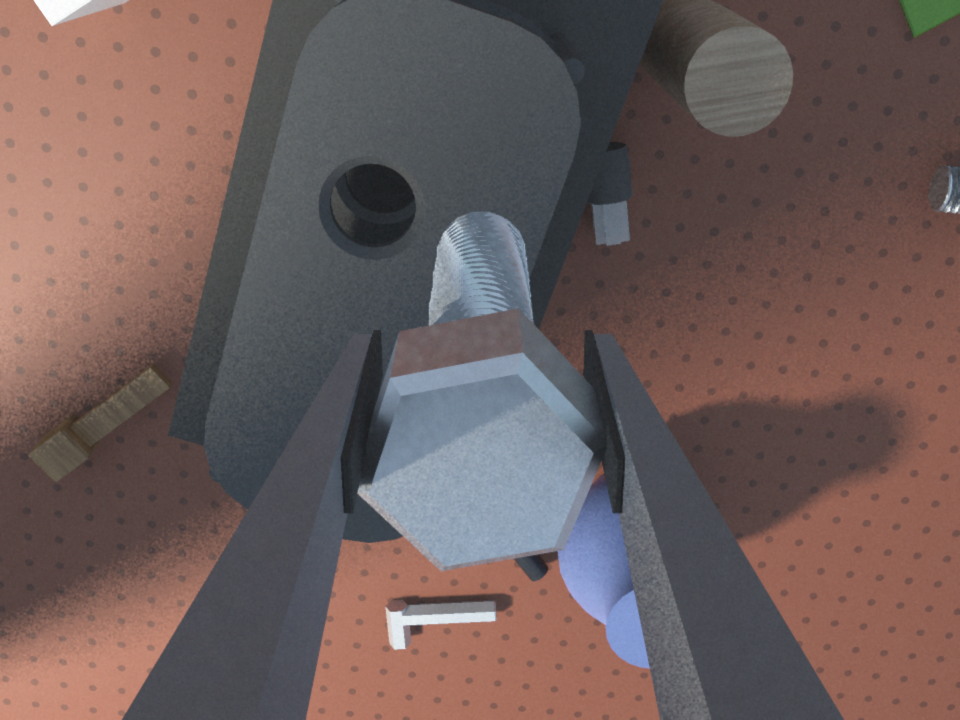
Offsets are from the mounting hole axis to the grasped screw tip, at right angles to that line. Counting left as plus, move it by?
21.7 mm
